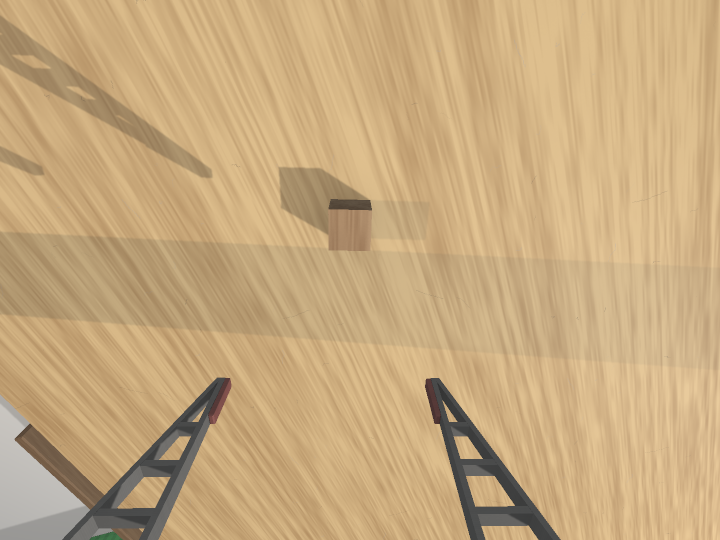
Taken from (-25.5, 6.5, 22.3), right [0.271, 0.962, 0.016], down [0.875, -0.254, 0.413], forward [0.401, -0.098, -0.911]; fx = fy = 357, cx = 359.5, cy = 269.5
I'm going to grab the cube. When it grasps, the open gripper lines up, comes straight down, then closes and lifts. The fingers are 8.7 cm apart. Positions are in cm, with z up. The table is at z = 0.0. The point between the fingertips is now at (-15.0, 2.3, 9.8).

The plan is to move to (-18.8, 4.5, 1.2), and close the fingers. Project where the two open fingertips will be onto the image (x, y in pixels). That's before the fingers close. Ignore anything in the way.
(282, 230) and (422, 232)

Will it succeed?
Yes
